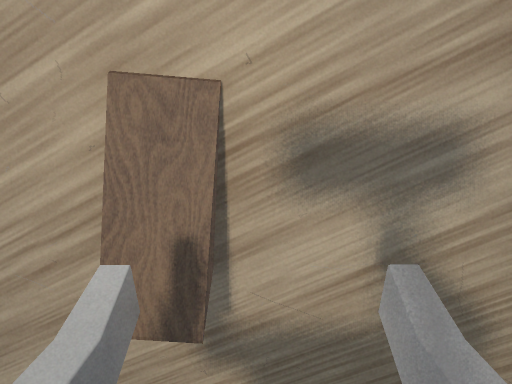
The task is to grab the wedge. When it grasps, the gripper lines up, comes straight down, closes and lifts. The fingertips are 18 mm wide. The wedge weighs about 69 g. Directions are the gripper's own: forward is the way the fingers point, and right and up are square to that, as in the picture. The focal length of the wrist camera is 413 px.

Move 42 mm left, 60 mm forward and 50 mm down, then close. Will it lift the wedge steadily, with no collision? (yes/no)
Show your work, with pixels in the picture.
Open fingertips: (94, 277) and (243, 277)
Their height above the table: 21 mm
Way in: clear.
The fingers overlap it by 27 mm from their tips.
Width at the pads: 45 mm
Once gripped, the pads press on it head-on.
Weight: about 69 g
Center of mass: (162, 229), 26 mm horizontally from the middle of where it's gripped
The pads can hold that.
Answer: yes
